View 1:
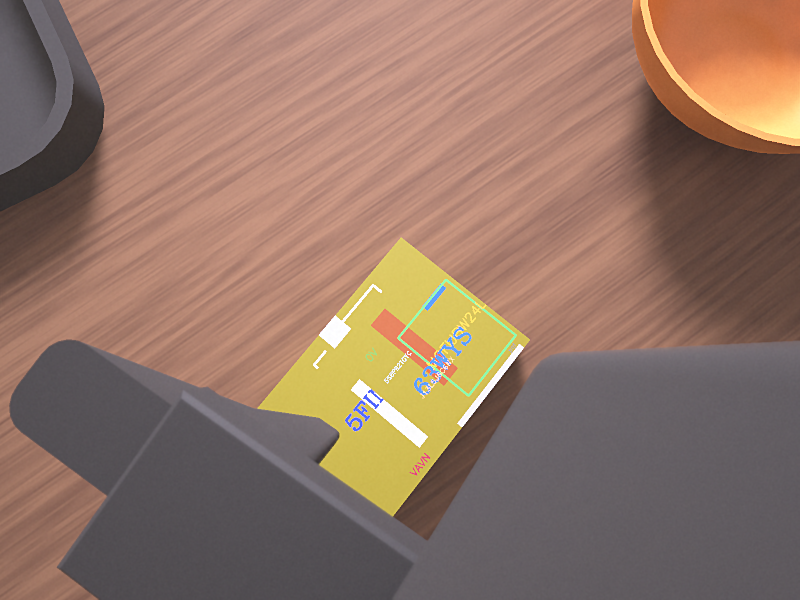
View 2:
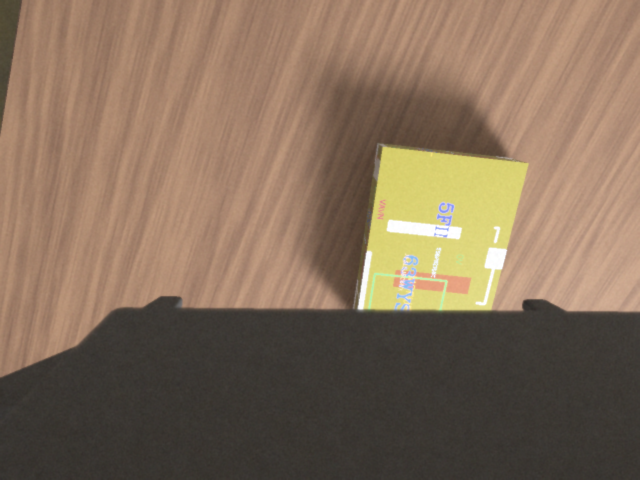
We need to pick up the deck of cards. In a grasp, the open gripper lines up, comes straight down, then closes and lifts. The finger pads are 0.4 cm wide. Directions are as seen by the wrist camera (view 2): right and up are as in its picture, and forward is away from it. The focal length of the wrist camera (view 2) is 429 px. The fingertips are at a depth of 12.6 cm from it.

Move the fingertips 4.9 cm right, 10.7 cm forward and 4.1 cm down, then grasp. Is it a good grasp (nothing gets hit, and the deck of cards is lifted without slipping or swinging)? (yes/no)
no

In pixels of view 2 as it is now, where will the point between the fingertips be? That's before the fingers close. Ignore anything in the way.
(427, 350)

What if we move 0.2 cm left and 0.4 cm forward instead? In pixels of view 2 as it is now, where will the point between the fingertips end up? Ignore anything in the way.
(343, 300)

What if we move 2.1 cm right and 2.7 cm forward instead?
(404, 291)

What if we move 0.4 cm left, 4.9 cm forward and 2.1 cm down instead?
(333, 337)

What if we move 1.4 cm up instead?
(352, 253)
